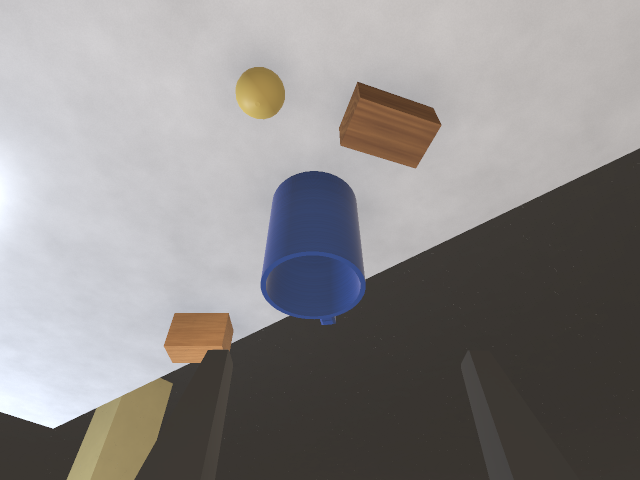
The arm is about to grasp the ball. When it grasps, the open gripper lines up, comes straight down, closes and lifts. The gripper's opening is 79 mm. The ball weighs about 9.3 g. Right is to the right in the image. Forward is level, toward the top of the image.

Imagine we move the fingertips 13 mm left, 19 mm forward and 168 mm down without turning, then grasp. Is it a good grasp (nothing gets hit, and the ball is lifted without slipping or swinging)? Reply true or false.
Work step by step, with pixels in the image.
Open fingertips: (249, 94) and (377, 95)
Their height above the table: 21 mm
Way in: a finger hits the ball at (248, 104).
Answer: false

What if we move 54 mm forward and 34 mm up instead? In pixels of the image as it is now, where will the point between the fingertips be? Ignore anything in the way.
(372, 372)

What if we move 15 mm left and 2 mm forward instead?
(303, 354)

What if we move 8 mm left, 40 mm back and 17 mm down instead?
(323, 370)

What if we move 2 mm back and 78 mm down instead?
(339, 214)

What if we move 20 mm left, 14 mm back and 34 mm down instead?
(296, 302)

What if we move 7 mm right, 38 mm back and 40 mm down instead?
(354, 322)

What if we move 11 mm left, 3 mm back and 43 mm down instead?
(316, 268)

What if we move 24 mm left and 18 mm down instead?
(281, 312)
